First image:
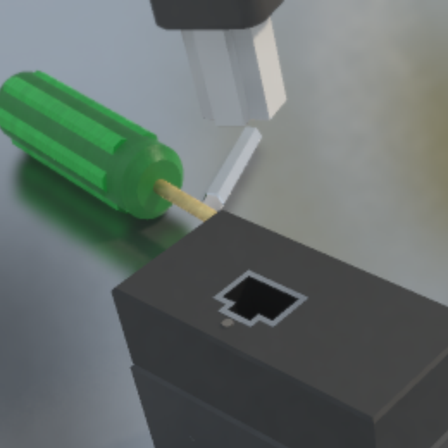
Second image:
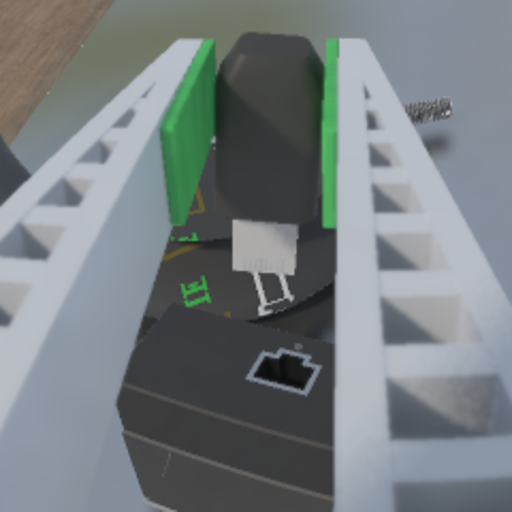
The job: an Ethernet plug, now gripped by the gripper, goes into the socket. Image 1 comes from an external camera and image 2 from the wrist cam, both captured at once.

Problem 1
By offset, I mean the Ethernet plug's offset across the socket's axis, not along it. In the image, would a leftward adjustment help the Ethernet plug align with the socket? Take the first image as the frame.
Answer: Yes

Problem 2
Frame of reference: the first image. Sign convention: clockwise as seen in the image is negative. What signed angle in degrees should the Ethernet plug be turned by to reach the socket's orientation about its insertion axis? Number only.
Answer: -19

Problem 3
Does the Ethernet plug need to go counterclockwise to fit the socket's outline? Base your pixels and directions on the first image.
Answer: No

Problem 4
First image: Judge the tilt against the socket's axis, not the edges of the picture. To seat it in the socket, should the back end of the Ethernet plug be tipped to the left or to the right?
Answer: right

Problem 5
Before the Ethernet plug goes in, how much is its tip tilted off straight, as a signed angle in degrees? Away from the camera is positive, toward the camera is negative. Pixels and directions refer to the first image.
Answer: -6°

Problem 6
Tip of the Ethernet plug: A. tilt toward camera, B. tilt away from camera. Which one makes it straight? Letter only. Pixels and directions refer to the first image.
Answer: B

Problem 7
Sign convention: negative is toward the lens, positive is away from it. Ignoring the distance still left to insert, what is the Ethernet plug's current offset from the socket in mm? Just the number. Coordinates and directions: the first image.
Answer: 2

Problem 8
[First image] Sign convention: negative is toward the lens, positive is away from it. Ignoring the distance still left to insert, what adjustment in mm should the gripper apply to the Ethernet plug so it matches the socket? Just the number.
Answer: -2
